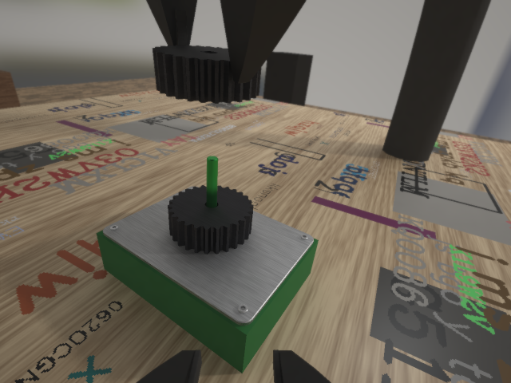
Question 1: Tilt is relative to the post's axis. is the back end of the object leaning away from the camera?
no
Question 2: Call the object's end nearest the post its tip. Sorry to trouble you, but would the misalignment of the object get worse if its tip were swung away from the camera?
Yes
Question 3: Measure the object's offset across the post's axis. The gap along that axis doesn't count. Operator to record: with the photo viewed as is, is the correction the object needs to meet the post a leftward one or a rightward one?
Rightward
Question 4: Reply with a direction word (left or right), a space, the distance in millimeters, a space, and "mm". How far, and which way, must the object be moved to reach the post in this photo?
right 2 mm
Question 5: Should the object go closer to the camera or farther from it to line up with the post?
Closer
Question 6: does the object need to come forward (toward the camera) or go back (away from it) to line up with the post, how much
forward, 4 mm
